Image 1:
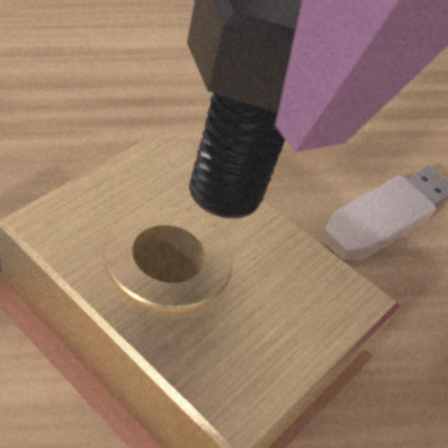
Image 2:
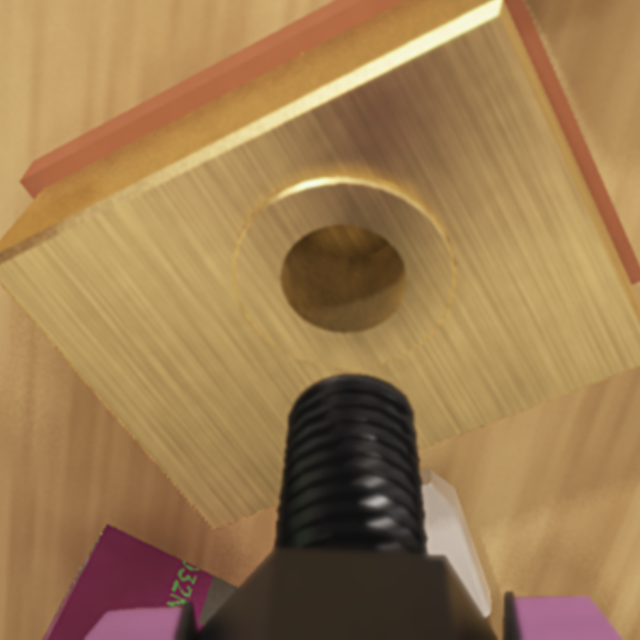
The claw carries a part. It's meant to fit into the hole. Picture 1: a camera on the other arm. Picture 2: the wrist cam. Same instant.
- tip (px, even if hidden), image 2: [351, 420]
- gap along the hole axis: 16 mm
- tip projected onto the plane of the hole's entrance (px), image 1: [209, 241]
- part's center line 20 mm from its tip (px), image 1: [250, 114]
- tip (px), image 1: [224, 194]
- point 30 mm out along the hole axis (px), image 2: [328, 436]
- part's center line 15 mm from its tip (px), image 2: [351, 516]

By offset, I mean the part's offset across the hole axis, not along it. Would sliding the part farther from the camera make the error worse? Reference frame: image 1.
Yes

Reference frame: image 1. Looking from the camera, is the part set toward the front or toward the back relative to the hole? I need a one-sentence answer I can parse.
It is set toward the back.
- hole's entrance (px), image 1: [168, 252]

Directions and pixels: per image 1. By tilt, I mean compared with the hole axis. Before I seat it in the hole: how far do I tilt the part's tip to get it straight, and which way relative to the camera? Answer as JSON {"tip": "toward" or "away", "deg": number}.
{"tip": "away", "deg": 2}
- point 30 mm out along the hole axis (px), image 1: [193, 151]

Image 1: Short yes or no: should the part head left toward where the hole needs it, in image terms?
Yes
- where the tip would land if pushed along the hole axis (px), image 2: [356, 345]
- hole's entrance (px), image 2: [343, 280]
